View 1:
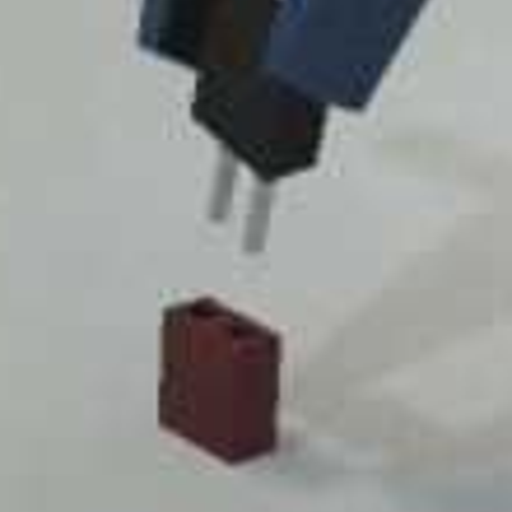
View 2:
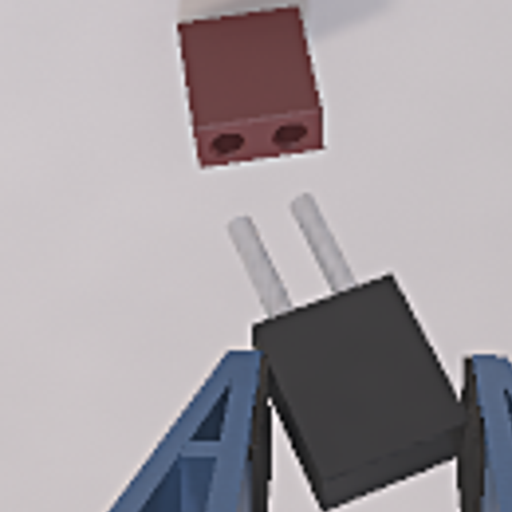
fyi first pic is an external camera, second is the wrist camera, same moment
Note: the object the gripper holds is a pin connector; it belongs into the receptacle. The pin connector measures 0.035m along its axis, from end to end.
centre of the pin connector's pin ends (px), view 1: (235, 232)
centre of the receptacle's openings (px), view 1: (222, 320)
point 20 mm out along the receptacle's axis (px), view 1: (228, 189)
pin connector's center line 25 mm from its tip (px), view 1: (263, 85)
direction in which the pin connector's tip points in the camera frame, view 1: [-0.16, 0.73, 0.66]
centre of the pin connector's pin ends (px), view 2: (270, 212)
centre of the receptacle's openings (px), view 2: (260, 141)
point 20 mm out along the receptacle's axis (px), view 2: (284, 271)
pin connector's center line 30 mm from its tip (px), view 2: (375, 426)
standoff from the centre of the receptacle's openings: 12.8 mm
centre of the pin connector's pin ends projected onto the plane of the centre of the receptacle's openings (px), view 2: (255, 131)
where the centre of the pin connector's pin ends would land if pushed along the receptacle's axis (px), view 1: (230, 315)
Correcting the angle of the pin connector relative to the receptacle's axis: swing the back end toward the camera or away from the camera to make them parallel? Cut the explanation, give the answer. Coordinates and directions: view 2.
toward
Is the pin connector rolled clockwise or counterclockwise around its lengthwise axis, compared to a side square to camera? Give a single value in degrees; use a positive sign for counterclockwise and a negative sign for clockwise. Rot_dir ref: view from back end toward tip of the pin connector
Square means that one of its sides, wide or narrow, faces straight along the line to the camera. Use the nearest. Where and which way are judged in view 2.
-13
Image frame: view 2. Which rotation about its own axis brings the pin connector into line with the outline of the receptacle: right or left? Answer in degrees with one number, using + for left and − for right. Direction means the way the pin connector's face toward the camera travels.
+2
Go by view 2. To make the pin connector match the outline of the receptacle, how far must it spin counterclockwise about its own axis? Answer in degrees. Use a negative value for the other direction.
+2
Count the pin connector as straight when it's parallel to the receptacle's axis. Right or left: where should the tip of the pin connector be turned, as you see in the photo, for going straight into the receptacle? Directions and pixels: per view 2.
right
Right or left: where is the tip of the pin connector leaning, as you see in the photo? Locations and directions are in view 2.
left
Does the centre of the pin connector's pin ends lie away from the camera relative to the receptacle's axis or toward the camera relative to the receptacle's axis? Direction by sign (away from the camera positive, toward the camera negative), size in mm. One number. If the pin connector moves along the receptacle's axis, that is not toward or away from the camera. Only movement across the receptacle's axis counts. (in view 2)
-2.1
